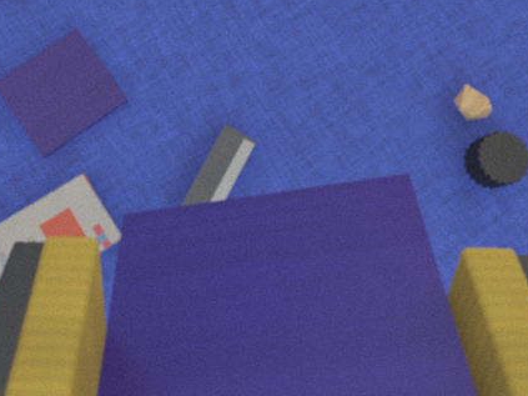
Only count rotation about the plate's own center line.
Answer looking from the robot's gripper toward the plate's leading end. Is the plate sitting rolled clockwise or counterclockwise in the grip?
Counterclockwise
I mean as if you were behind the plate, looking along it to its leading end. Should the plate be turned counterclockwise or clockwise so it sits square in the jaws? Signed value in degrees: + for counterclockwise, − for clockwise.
-13
